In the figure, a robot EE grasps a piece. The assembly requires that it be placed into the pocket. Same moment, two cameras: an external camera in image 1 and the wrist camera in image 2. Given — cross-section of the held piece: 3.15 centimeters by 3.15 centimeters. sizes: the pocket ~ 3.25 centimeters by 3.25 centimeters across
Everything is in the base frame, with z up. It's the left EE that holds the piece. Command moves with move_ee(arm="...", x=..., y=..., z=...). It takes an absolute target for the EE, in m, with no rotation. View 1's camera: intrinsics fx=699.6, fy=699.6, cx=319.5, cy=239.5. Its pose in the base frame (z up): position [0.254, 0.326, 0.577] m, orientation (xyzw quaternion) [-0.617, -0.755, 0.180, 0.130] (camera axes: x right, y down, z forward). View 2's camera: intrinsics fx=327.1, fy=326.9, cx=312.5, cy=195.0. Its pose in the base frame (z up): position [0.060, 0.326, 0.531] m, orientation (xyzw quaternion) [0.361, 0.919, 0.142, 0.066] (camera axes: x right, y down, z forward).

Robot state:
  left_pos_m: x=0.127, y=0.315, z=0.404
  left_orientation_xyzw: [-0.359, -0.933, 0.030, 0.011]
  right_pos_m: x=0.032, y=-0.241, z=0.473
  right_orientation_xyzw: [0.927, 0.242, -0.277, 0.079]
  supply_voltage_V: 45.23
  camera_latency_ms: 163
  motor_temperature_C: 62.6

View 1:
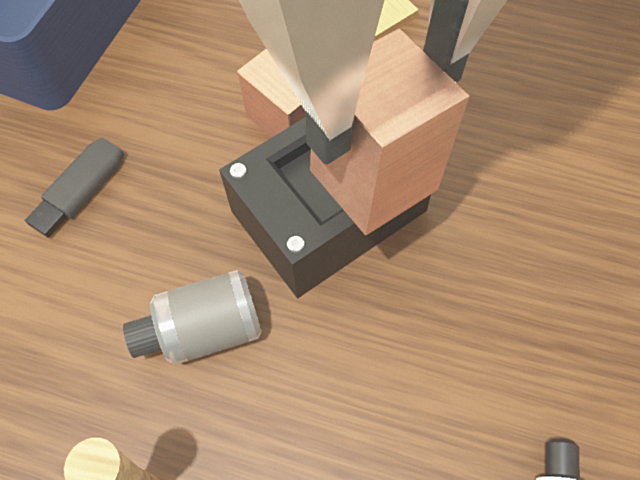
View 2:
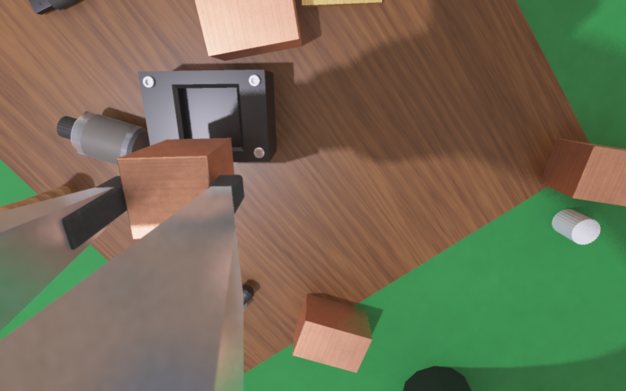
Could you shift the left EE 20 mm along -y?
move_ee(arm="left", x=0.127, y=0.295, z=0.404)
